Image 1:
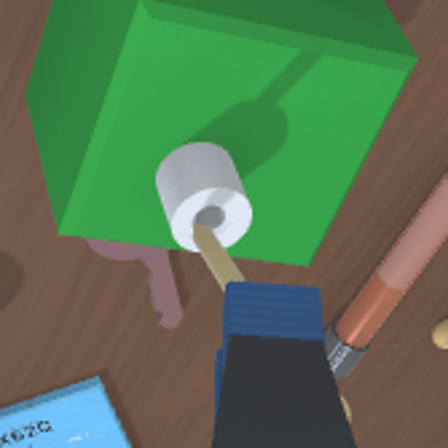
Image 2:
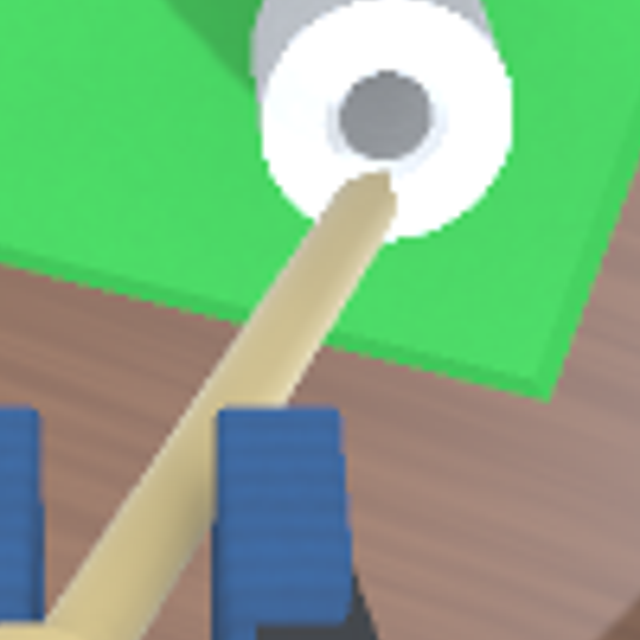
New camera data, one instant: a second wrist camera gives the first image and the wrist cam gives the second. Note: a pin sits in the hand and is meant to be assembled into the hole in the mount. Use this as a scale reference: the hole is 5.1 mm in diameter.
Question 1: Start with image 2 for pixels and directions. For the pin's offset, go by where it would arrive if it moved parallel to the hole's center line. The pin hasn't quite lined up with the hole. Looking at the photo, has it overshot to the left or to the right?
It has overshot to the left.
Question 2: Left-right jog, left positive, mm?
-1 mm
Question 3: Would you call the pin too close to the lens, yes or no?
No
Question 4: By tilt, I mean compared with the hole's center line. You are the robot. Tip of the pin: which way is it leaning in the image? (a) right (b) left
a
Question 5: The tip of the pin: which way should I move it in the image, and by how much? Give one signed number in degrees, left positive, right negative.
16°
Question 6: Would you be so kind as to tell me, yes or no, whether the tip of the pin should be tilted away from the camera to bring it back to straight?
No
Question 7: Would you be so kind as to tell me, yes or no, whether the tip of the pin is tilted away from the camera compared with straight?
Yes
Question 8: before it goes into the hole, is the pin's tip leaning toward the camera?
no
